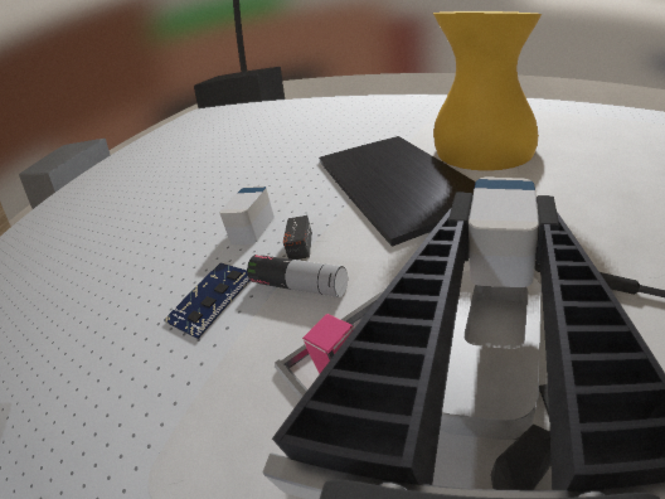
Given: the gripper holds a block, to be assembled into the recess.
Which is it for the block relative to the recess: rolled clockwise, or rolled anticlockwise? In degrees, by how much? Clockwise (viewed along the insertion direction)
anticlockwise, 4 degrees
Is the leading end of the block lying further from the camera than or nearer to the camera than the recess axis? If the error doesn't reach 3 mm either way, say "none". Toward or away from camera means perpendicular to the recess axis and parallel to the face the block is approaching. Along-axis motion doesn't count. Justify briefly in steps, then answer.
Leading end at x=502, y=255, recess at x=498, y=311
Gap along the axis ≈ 29.1 mm
Pushed straight in, it lands at x=500, y=302
Its miss has a component of 9.2 px further from the camera
Scale that way ≈ 1.45 px/mm
Offset = 9.2 / 1.45 = 6.3 mm
So: further
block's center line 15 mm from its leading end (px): x=503, y=226
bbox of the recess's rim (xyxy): [461, 279, 528, 350]
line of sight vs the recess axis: 45 degrees
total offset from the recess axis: 6.5 mm
